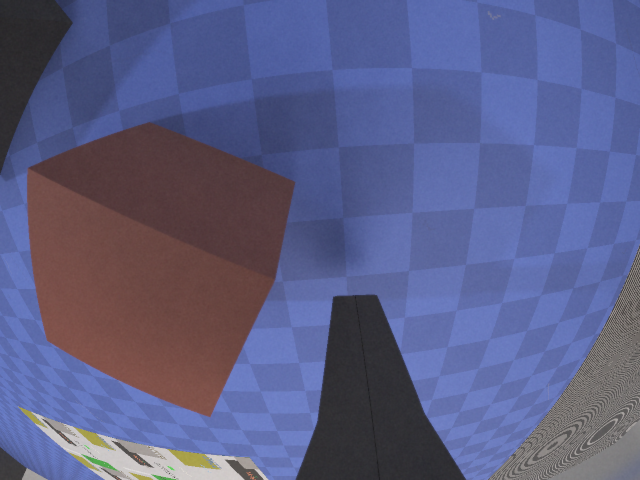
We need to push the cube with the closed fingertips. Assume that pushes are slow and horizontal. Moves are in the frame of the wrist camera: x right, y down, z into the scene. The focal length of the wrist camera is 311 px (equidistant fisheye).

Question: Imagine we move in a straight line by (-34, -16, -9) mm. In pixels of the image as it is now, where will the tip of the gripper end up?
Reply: (240, 253)

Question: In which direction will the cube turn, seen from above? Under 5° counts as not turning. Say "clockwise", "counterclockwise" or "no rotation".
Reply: no rotation
